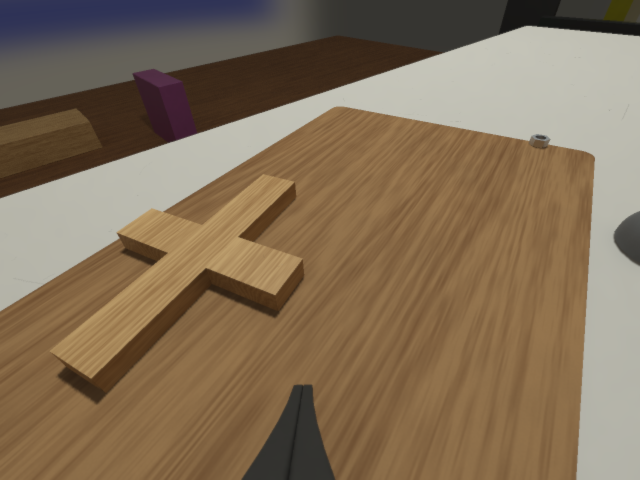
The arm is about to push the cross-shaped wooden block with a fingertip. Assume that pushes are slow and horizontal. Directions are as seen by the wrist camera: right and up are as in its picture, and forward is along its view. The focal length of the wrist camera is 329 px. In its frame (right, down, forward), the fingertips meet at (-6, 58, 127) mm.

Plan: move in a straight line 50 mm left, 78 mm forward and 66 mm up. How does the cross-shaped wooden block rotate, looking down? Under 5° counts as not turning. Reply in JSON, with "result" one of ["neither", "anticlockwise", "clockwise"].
{"result": "anticlockwise"}

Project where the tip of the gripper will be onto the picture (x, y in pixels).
(230, 227)

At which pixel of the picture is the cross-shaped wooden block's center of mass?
(206, 252)

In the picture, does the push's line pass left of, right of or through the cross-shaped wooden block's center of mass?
Right of it
